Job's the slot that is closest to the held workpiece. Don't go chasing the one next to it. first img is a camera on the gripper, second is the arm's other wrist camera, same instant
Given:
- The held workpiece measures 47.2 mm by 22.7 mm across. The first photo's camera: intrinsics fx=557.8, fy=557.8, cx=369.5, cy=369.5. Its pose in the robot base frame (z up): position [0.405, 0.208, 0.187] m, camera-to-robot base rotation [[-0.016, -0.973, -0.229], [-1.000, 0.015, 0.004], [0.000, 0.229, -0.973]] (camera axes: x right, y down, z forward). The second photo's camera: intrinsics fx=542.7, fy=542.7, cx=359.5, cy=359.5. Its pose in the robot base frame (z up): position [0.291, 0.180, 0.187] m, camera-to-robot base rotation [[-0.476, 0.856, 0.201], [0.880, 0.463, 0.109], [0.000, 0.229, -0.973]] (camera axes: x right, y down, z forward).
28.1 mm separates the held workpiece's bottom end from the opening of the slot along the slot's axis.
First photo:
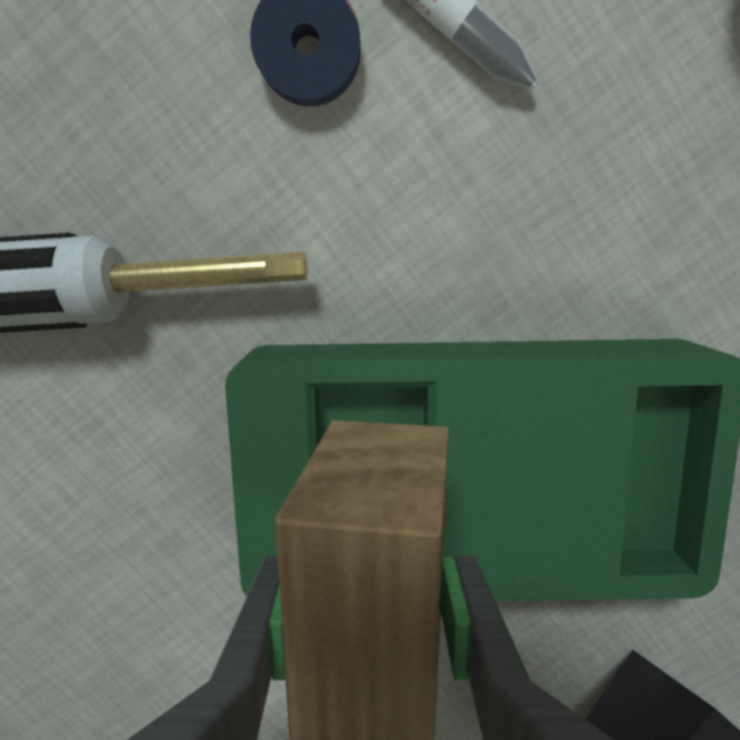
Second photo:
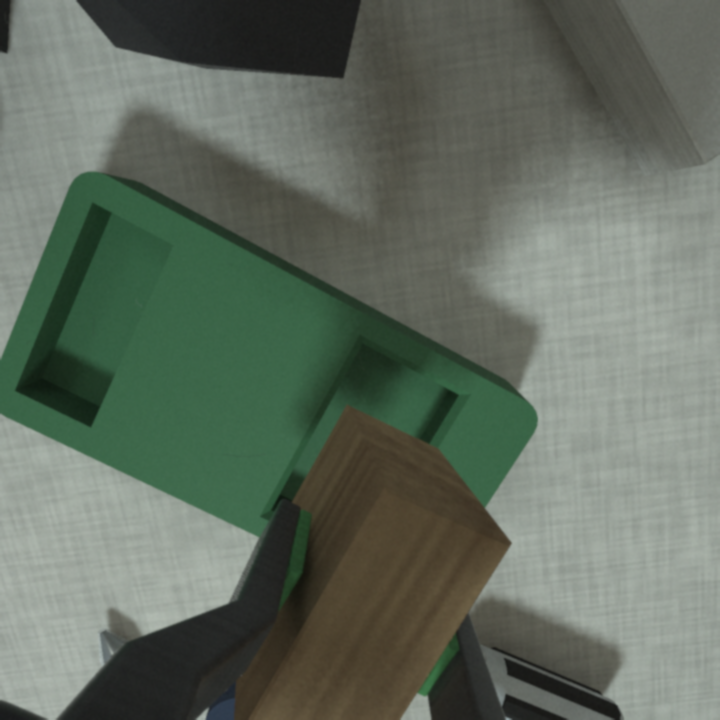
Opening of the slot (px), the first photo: (372, 488)
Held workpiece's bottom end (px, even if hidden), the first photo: (389, 527)
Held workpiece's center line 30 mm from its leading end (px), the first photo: (365, 634)
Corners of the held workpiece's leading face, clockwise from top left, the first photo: (335, 421), (445, 428), (438, 624), (340, 613)
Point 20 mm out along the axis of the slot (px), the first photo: (373, 527)
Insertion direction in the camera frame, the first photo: [0.00, -0.23, 0.97]
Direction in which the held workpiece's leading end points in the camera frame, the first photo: [0.16, -0.29, 0.94]
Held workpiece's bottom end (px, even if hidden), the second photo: (339, 519)
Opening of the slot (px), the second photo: (362, 457)
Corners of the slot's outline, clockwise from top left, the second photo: (362, 345), (460, 397), (362, 558), (269, 513)
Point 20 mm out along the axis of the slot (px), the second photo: (362, 492)
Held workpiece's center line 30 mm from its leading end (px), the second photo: (364, 616)
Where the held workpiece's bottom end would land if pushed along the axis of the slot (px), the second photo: (343, 465)
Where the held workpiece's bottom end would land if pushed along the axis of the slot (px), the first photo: (385, 472)
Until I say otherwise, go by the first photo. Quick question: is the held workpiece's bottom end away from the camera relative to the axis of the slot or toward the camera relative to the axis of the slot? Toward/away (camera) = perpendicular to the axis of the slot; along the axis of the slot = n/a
Toward
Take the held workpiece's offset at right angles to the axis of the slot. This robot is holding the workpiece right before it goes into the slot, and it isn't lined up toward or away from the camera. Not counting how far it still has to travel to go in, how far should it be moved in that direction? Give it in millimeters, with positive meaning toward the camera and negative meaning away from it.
-4.4 mm
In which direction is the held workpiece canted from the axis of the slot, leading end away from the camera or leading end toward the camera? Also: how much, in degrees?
Toward, 4°
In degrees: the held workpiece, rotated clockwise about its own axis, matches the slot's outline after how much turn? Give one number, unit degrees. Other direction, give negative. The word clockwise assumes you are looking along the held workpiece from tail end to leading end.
-1
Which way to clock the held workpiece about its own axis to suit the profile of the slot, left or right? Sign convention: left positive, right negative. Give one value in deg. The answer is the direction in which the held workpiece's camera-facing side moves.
1
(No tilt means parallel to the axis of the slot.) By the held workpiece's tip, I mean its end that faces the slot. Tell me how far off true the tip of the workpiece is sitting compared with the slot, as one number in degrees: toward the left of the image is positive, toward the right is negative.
-9°
